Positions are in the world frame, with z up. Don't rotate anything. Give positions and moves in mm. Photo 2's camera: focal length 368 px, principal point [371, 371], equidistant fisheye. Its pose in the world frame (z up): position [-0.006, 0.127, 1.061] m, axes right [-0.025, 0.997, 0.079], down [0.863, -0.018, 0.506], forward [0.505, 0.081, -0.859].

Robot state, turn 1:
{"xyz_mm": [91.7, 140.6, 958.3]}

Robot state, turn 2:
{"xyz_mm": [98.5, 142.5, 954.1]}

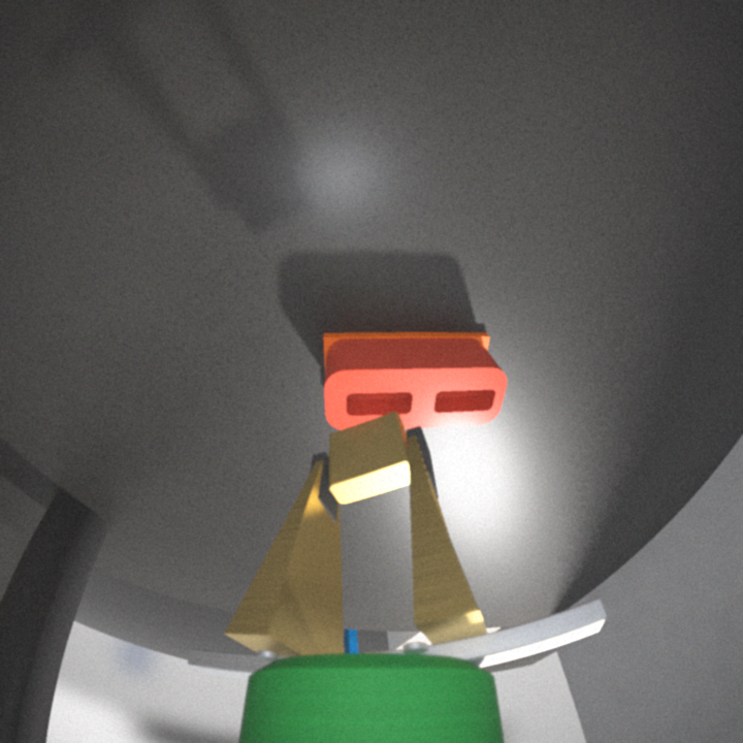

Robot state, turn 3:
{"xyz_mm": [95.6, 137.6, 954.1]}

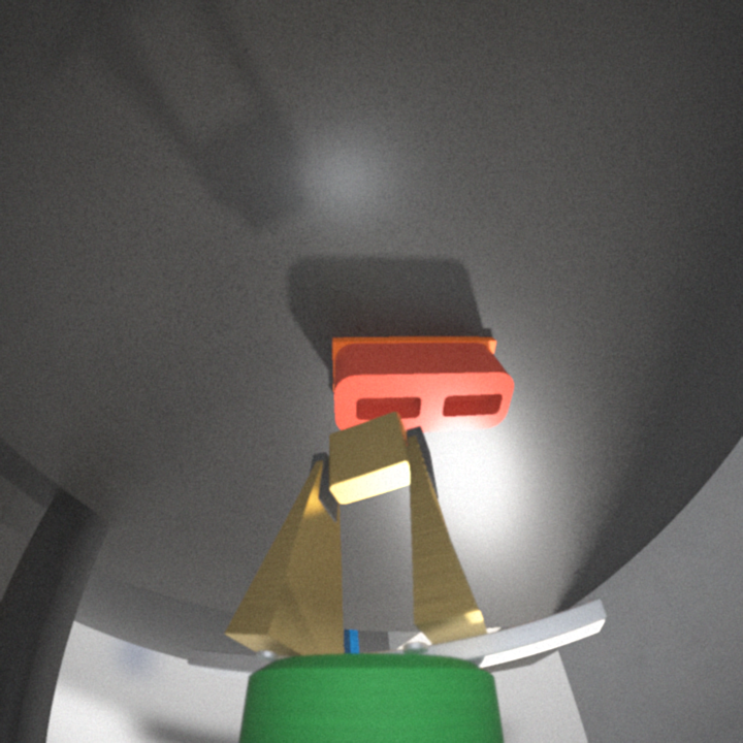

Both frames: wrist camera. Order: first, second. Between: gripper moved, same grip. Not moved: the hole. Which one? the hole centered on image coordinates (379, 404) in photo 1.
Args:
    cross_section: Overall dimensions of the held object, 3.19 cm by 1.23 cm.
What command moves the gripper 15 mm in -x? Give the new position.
[80.6, 137.6, 954.1]

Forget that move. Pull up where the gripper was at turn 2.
[98.5, 142.5, 954.1]
